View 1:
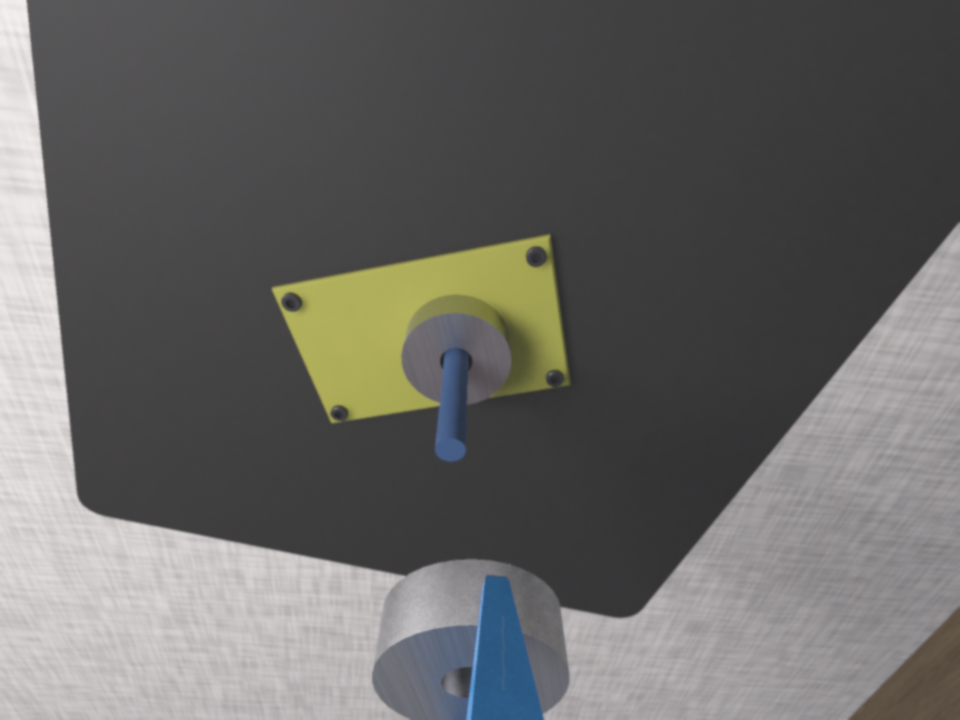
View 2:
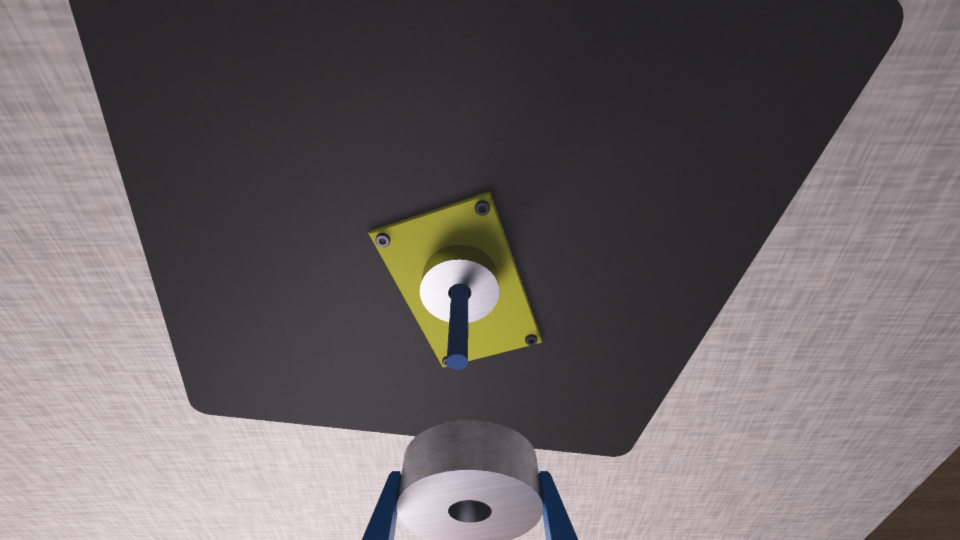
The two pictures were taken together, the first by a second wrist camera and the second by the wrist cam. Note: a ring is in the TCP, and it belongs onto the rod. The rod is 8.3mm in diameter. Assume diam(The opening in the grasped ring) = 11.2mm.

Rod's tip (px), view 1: (450, 450)
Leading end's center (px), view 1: (471, 616)
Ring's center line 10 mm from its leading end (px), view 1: (471, 663)
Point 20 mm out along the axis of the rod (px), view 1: (446, 506)
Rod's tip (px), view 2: (457, 362)
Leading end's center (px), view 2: (470, 461)
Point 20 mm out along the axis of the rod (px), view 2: (455, 405)
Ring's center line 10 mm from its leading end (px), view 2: (469, 497)
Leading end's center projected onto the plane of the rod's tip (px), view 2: (470, 348)
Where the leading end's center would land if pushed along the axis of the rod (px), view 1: (473, 466)

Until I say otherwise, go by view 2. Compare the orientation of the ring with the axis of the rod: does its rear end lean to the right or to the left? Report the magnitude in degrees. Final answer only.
0°

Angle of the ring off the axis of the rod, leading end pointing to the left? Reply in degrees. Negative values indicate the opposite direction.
0

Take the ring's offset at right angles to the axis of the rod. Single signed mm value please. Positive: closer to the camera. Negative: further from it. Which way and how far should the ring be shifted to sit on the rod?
-7

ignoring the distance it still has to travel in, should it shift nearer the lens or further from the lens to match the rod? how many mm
further from the lens, 7 mm

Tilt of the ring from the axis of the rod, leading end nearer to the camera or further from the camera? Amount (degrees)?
0°
